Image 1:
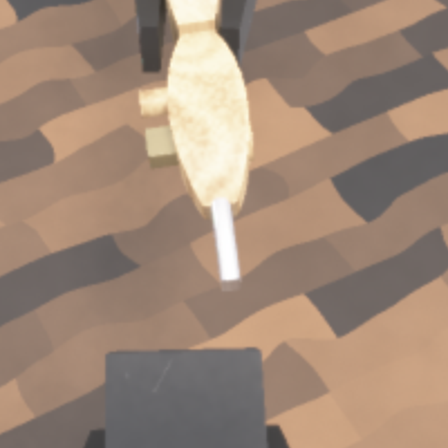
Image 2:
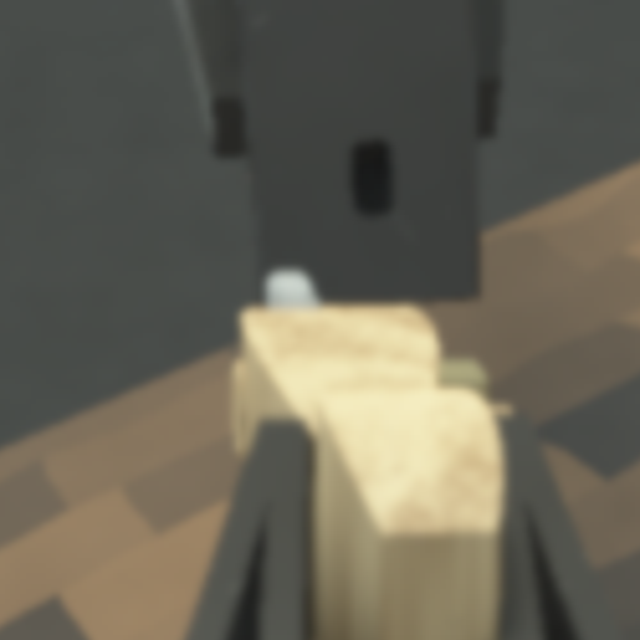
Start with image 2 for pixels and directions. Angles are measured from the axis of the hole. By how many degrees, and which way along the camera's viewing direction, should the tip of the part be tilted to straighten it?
9° toward the camera

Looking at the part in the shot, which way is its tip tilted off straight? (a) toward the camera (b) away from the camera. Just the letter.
b

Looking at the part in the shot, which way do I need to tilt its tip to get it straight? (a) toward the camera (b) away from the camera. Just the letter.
a

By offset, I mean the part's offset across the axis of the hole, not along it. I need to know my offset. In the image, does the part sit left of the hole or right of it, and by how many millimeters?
Left of it, 8.9 mm

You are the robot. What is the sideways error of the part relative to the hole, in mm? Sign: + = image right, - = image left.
-8.9 mm

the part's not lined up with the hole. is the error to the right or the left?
to the left

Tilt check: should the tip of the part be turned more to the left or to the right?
right

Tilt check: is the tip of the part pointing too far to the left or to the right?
left

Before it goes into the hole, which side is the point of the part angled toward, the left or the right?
It's angled toward the left.

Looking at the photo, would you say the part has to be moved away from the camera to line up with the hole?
No

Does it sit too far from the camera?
Yes.
